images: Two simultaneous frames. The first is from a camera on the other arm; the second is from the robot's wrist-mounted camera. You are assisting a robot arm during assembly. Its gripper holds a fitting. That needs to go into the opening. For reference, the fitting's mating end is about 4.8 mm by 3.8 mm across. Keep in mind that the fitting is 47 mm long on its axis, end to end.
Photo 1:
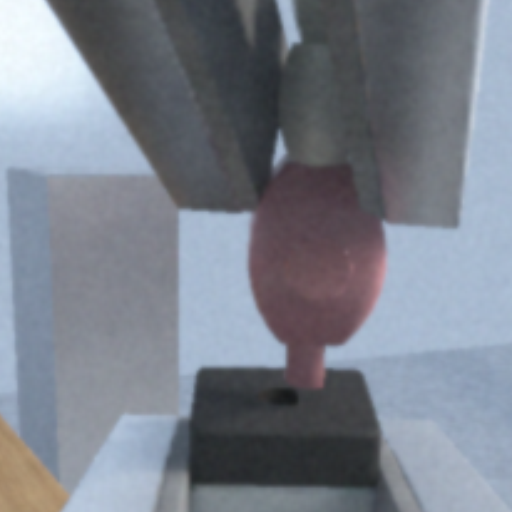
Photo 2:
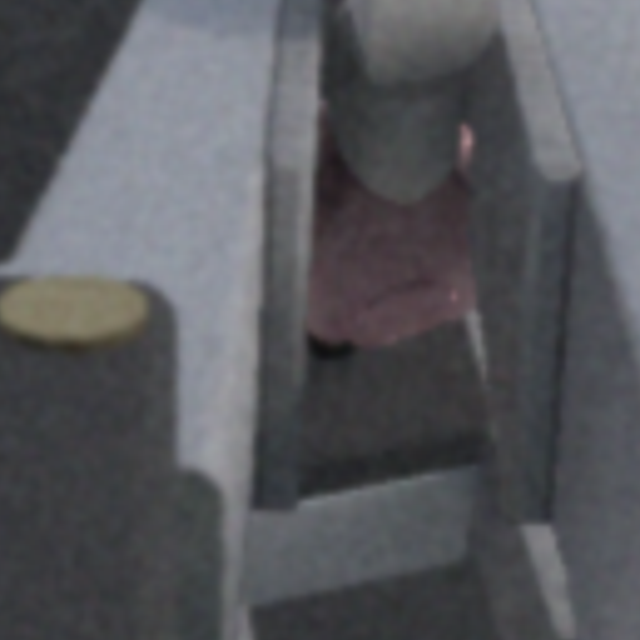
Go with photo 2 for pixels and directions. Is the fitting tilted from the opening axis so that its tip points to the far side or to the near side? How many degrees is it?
0 deg
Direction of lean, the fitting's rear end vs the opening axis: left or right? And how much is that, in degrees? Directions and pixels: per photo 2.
0 deg
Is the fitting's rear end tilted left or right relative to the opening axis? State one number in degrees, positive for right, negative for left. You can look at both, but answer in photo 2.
0
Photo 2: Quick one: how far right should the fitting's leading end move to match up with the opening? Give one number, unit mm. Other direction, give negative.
-2.7
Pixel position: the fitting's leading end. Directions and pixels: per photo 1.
(308, 380)
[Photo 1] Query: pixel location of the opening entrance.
(282, 396)
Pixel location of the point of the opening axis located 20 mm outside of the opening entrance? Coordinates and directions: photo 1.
(289, 201)
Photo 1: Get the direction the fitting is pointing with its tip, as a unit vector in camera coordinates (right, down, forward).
[-0.02, 0.93, 0.38]
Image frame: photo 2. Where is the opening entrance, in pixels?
(330, 325)
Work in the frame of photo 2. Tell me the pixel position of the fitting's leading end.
(371, 316)
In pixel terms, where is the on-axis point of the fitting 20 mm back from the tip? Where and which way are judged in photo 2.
(387, 156)
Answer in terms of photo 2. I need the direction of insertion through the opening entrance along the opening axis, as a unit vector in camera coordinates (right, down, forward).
[-0.03, 0.63, 0.78]
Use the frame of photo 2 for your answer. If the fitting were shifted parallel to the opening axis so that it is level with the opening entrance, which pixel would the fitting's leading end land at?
(369, 331)
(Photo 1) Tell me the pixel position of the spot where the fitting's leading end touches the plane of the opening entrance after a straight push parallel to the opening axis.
(307, 400)
